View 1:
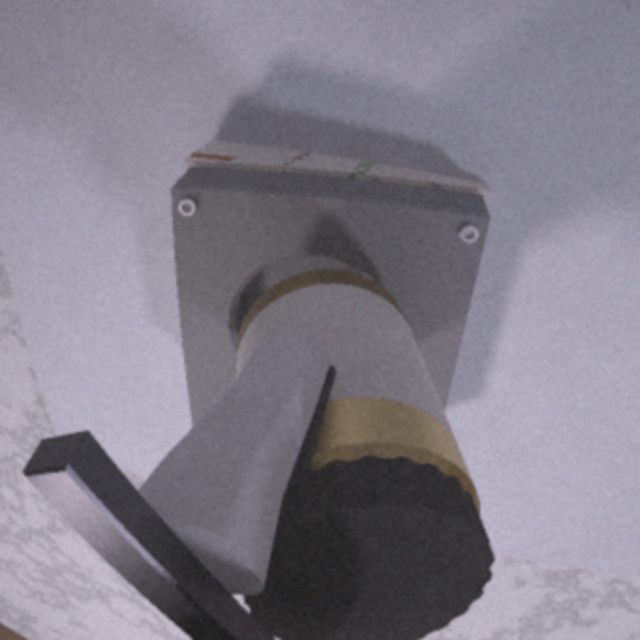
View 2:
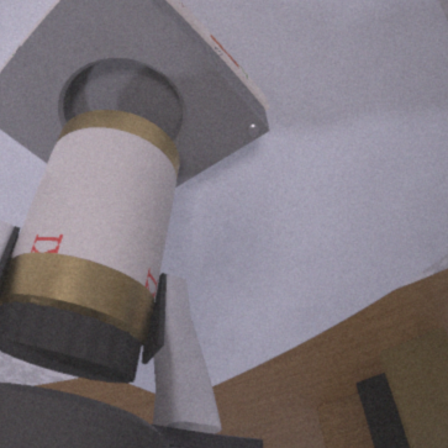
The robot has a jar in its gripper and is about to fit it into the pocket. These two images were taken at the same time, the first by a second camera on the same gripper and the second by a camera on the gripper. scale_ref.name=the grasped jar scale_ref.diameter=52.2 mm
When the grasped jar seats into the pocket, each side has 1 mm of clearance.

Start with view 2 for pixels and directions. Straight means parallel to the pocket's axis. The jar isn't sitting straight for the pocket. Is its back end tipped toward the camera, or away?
Away
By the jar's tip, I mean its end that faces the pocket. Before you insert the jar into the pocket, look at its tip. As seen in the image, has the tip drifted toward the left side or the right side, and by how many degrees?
The right side, 2 degrees
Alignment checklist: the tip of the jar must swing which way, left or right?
left
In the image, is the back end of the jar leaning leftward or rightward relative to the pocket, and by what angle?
Leftward, 2°
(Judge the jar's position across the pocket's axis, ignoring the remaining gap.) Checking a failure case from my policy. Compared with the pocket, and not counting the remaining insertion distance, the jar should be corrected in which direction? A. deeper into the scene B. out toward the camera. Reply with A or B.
B
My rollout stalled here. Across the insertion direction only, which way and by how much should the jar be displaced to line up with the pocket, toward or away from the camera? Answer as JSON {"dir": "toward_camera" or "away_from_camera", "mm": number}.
{"dir": "toward_camera", "mm": 7}
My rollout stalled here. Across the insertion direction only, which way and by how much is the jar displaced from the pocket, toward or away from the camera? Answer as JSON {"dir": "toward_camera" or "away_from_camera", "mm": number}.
{"dir": "away_from_camera", "mm": 7}
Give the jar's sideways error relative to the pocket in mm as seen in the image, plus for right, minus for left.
+3 mm
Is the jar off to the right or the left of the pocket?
It's off to the right.
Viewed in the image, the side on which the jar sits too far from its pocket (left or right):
Right
